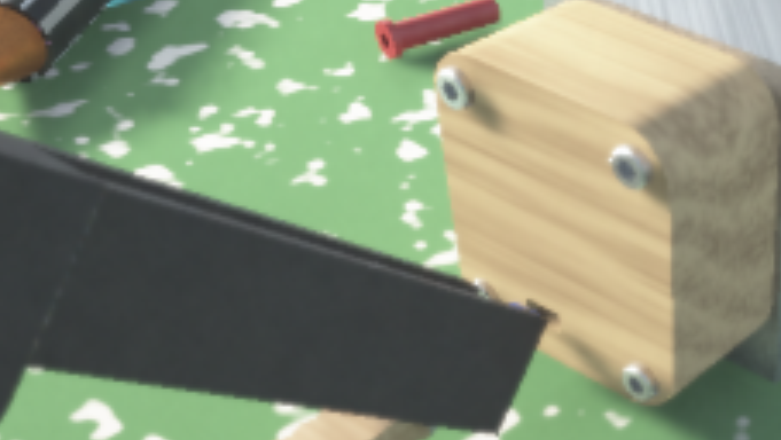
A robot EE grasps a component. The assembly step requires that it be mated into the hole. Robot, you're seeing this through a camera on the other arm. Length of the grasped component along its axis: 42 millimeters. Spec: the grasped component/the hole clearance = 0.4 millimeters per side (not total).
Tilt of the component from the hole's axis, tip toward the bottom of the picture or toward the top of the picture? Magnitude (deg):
2° up

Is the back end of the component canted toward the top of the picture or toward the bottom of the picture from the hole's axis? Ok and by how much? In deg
2° down

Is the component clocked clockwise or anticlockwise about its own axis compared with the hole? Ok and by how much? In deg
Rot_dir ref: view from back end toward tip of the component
Unclear from this view: somewhere between 12° clockwise and 26° anticlockwise. A closer look or another angle would help.

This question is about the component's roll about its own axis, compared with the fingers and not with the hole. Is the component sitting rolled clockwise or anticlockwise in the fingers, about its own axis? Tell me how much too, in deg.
Unclear from this view: somewhere between 6° clockwise and 32° anticlockwise. I'd look again from closer, or from another side.

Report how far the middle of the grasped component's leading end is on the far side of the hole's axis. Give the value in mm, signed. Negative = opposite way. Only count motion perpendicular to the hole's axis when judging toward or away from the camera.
0
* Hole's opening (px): (543, 315)
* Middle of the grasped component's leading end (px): (528, 314)
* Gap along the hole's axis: 2 mm
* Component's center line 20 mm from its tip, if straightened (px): (421, 384)
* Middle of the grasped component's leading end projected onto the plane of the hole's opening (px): (538, 307)
